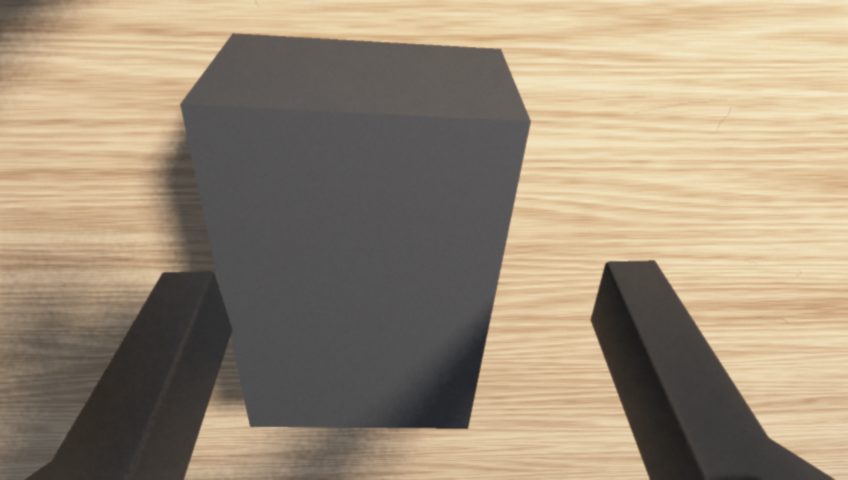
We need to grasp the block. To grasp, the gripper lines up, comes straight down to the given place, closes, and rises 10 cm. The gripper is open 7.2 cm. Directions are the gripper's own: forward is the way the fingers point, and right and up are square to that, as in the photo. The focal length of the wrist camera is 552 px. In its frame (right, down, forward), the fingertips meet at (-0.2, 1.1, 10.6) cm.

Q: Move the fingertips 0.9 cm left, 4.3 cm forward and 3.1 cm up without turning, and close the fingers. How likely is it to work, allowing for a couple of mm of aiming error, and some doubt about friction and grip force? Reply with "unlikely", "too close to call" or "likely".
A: likely

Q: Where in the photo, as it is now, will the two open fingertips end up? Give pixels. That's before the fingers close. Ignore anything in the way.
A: (199, 59) and (529, 54)

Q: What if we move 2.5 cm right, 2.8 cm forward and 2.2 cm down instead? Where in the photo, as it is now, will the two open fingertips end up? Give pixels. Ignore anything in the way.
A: (369, 285) and (646, 278)

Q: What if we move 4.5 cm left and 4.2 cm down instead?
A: (72, 436) and (376, 426)

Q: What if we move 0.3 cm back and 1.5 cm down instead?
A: (236, 366) and (587, 356)

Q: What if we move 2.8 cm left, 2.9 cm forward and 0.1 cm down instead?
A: (134, 219) and (444, 212)

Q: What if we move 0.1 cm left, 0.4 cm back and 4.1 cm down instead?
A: (253, 441) and (563, 431)
